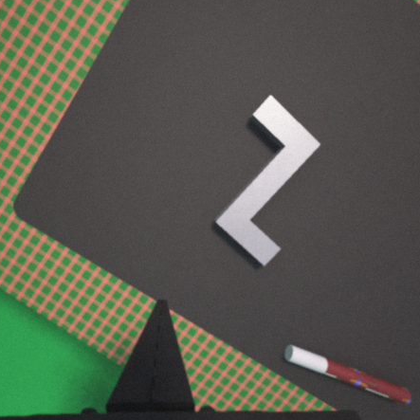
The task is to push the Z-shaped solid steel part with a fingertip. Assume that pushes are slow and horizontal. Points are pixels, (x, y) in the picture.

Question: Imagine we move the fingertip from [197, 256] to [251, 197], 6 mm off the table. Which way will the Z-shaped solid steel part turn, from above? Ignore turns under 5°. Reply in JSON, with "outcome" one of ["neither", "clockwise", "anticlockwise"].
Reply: {"outcome": "neither"}
